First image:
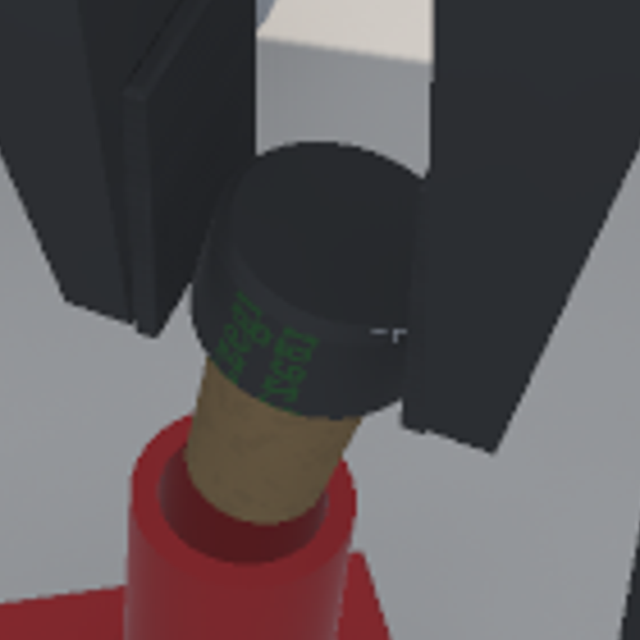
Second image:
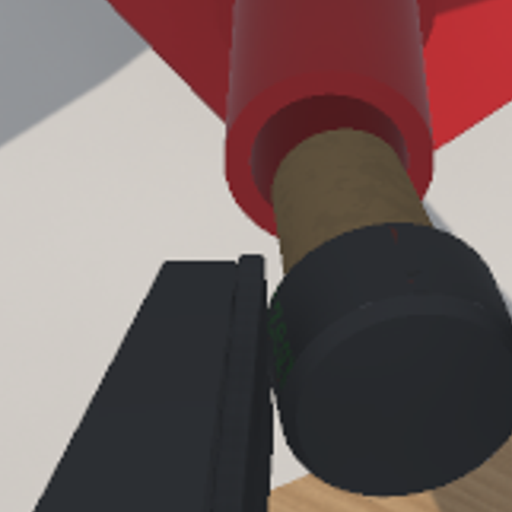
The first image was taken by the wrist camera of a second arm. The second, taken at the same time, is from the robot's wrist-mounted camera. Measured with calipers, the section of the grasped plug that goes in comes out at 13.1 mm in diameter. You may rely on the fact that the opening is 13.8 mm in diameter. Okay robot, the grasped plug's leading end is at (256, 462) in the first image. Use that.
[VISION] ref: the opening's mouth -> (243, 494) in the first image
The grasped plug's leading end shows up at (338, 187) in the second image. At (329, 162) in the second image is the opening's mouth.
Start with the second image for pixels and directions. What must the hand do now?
Tilt the grasped plug's tail end 9 deg left, pivoting on its tip. Move the grasped plug 1 mm left. Then slide it straight in.
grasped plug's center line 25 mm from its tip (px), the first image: (328, 272)
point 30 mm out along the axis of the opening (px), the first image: (268, 246)
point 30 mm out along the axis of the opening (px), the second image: (334, 381)
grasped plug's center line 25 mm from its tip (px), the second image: (396, 367)
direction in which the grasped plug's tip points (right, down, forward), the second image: [-0.20, -0.50, 0.84]
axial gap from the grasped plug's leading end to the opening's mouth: 4 mm
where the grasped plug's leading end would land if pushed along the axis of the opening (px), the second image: (337, 159)
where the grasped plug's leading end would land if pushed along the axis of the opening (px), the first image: (252, 495)
